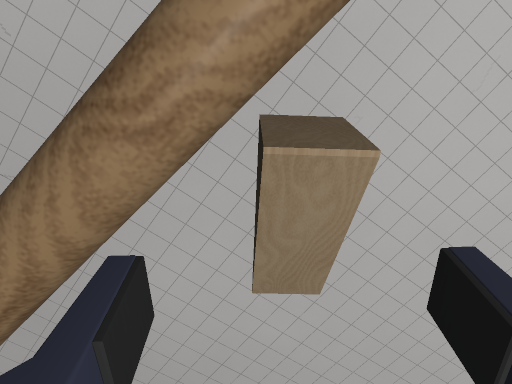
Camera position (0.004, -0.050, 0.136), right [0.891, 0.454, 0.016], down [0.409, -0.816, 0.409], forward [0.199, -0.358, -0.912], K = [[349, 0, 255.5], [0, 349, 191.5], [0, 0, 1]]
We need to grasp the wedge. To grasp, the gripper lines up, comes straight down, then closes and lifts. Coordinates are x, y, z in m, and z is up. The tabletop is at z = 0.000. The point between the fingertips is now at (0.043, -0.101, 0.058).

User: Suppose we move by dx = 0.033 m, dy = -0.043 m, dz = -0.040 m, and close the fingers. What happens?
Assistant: The fingers miss it, and close on air.

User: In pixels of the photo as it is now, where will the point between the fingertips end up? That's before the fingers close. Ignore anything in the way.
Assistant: (299, 321)

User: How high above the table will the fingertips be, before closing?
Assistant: 0.018 m
